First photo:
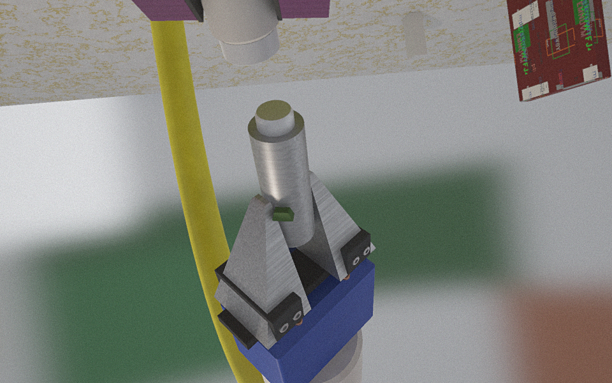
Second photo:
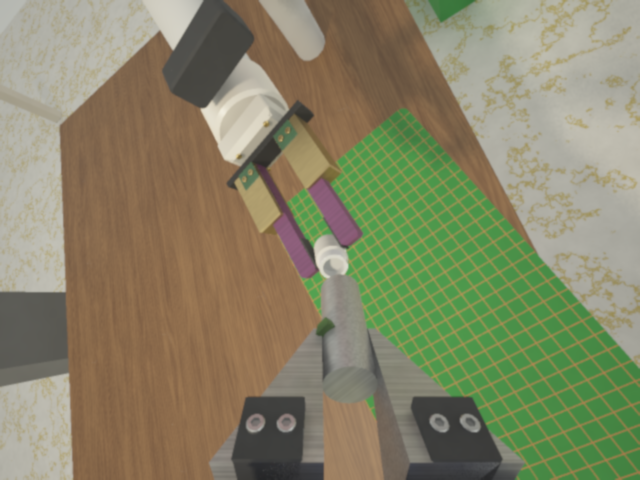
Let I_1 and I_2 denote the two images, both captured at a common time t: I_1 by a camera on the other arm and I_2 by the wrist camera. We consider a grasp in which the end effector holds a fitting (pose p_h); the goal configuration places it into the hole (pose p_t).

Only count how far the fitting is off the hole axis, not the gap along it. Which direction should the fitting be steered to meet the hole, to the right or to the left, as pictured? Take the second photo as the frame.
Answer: It should be steered to the left.

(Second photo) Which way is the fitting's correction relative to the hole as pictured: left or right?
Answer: Left

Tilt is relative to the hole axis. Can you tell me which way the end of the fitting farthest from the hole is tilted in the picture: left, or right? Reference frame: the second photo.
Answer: Left

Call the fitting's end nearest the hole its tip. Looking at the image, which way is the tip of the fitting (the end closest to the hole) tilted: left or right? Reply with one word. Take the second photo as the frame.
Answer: right

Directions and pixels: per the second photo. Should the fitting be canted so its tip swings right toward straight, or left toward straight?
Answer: Left

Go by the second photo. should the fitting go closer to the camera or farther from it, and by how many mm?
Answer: farther from the camera, 3.7 mm

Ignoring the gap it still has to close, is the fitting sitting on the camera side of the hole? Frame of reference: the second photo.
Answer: Yes

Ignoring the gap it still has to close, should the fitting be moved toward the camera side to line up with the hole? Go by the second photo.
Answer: No
